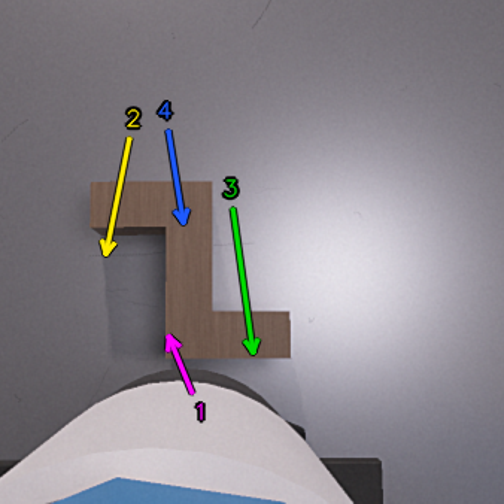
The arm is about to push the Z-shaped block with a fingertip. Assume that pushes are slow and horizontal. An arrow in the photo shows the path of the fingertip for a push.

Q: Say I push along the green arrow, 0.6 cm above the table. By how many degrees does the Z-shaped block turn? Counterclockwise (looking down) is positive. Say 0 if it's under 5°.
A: -13
